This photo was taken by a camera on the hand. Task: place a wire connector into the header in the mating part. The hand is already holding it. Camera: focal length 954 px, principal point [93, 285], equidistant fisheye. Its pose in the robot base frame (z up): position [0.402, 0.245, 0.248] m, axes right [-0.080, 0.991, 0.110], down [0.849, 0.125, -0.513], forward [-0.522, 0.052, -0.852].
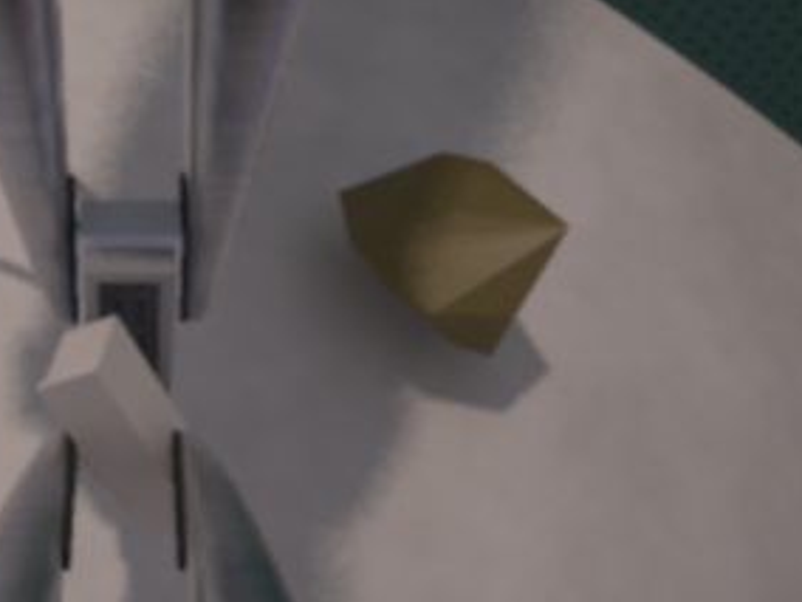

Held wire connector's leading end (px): [138, 397]
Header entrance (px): [129, 364]
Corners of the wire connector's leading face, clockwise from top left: [65, 331], [116, 313], [207, 457], [158, 470]
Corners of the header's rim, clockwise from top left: [97, 282], [161, 282], [156, 436], [100, 436]
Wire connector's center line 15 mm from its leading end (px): [123, 451]
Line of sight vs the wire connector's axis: 41.6°
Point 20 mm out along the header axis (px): [129, 437]
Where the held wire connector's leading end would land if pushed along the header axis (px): [138, 383]

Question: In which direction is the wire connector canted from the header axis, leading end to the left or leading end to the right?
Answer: Right

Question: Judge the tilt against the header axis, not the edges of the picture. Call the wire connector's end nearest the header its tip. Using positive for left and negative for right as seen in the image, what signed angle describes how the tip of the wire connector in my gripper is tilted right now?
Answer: -10.8°

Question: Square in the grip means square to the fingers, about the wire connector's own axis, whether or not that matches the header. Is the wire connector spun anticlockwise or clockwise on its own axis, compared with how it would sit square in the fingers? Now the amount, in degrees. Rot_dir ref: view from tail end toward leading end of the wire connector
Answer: Anticlockwise, 29.3°

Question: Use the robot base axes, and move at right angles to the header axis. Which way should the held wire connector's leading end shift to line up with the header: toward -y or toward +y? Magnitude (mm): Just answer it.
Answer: -y, 2.5 mm

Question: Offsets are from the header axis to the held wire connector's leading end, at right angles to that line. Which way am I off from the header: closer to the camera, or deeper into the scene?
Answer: Deeper into the scene.

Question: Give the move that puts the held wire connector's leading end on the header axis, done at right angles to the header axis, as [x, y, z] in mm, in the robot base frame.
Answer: [-1.8, -2.5, 4.0]

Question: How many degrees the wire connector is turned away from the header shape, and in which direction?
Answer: 29.3° counterclockwise

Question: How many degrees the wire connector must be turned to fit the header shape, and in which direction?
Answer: 29.3° clockwise

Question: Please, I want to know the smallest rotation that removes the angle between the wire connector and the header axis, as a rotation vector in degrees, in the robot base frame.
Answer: [-4, -2, 10]
